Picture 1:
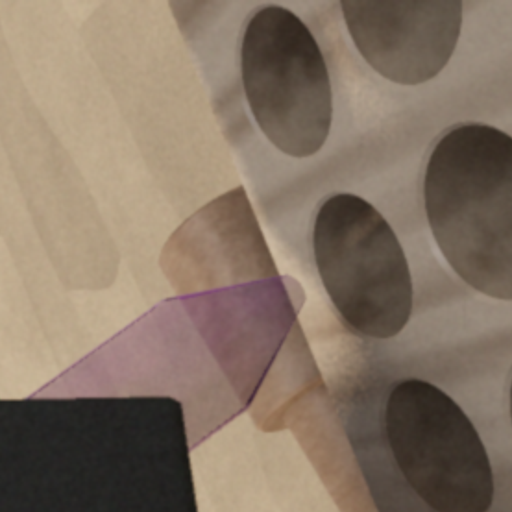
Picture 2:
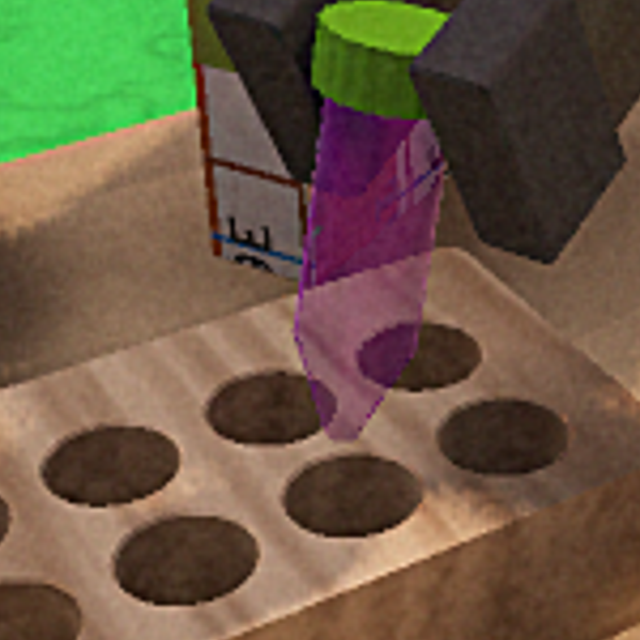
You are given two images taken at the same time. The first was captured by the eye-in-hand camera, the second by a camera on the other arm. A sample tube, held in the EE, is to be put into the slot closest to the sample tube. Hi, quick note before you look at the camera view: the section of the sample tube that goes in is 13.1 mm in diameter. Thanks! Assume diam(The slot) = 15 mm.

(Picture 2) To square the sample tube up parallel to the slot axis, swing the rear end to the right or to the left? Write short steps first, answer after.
Tip at (341, 434)
30 mm back along its center line: (378, 181)
If it were straight, that would be at (324, 195)
The difference has a component of 55.8 px to the right
At about 9.96 px/mm, that's 55.8 / 9.96 = 5.6 mm
Its rear end leans asin(5.6 / 30) = 11° that way, so its tip points to the left
=> Left

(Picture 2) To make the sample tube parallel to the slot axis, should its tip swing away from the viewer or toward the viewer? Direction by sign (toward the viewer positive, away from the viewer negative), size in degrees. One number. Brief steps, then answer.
If it were straight, the sample tube would be seen about 54° from end-on
It's seen about 61° from end-on
Its rear end leans 61 - 54 = 7° away from the viewer, so its tip points toward the viewer
=> -7

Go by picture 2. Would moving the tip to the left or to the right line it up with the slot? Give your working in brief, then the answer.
Tip at (341, 434), slot at (352, 492)
Gap along the axis ≈ 7.6 mm
Pushed straight in, it lands at (345, 490)
Its miss has a component of 7.6 px to the left
Scale that way ≈ 9.21 px/mm
Offset = 7.6 / 9.21 = 0.8 mm
=> Right
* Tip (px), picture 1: (293, 289)
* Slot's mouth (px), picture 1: (357, 268)
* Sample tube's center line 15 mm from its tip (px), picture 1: (176, 375)
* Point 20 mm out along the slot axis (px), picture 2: (342, 342)
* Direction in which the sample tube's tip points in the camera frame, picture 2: [-0.20, 0.90, 0.39]
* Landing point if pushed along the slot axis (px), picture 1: (359, 262)
